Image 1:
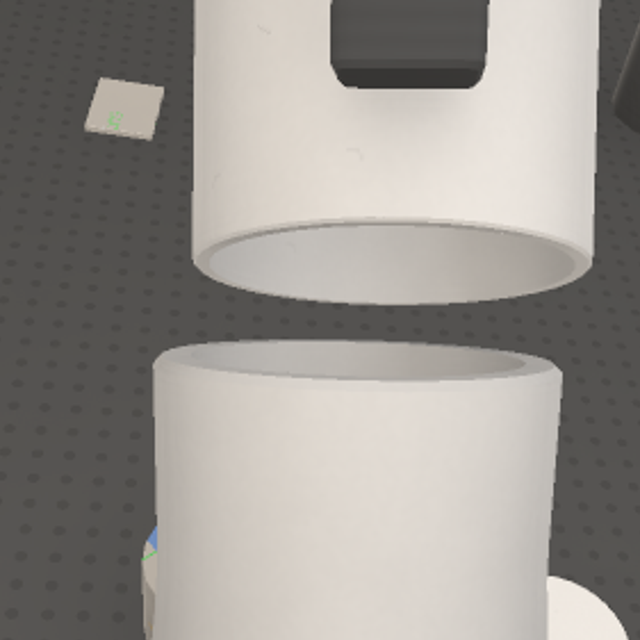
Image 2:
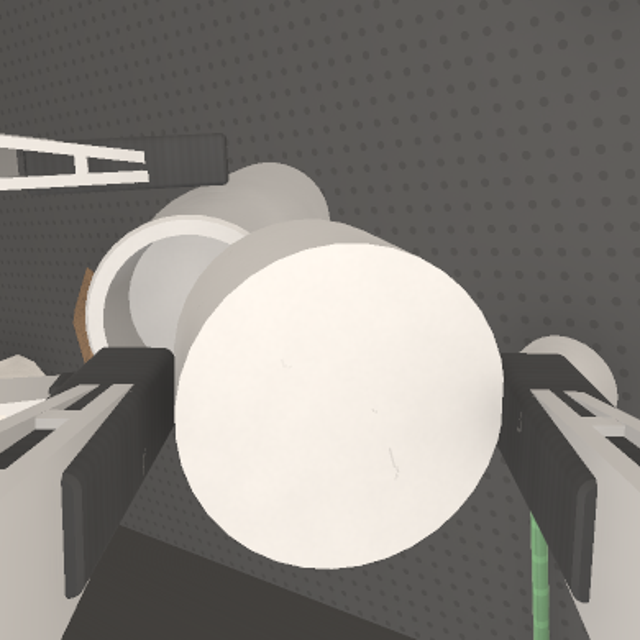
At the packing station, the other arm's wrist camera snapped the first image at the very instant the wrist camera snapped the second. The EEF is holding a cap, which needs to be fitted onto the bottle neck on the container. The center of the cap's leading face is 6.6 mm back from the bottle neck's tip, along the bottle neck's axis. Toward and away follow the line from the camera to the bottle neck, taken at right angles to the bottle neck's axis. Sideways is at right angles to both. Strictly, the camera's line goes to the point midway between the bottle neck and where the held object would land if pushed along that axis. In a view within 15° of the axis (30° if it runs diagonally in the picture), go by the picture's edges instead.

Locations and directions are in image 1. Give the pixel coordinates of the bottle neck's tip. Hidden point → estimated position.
(358, 356)
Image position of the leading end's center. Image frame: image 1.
(391, 270)
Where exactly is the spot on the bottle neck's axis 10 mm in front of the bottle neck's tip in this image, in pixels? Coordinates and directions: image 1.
(361, 232)
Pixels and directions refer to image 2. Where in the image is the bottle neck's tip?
(191, 321)
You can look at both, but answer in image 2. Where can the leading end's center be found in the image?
(307, 348)
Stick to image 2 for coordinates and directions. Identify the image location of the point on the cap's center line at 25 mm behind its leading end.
(344, 404)
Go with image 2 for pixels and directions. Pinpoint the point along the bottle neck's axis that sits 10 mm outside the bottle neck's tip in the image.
(177, 339)
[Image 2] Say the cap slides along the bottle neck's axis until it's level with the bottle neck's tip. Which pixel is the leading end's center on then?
(309, 336)
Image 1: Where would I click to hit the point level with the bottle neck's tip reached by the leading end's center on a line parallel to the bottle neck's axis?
(388, 339)
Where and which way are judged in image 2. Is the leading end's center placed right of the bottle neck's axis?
yes
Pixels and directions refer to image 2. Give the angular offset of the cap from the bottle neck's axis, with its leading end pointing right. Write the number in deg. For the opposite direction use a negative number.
-11
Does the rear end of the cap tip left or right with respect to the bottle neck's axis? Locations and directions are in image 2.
right
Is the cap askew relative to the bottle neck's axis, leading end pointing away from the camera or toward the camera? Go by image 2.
away
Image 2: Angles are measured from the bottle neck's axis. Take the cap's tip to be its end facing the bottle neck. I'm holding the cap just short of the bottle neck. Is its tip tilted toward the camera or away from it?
Away from the camera.
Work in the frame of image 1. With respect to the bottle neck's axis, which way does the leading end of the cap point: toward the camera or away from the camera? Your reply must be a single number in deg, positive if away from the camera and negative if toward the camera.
-13
